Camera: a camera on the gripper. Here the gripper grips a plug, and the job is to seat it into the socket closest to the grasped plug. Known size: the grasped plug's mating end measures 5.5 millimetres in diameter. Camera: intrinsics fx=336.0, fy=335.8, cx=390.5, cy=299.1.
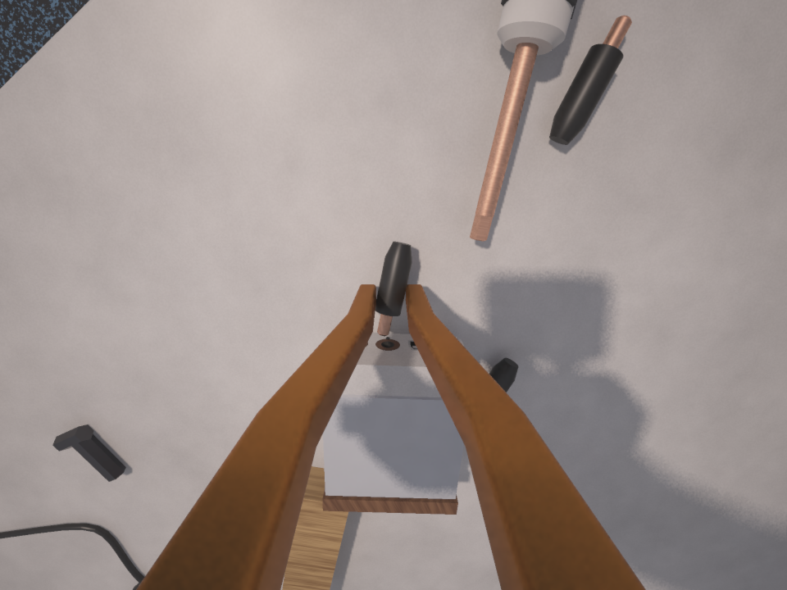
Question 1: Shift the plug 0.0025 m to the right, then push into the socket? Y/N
No. Swing the plug's rear end 9 degrees to the left and 6 degrees nearer to the camera, pivoting on its leading end. Then make that move, and push it straight in.
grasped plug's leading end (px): (382, 334)
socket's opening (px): (387, 344)
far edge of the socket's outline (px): (387, 341)
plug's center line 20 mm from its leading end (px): (391, 292)
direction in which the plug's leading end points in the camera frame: [-0.20, 0.95, 0.24]
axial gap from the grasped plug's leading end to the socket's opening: 0.0051 m
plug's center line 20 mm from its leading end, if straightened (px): (384, 293)
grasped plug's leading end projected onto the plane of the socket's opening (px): (382, 344)
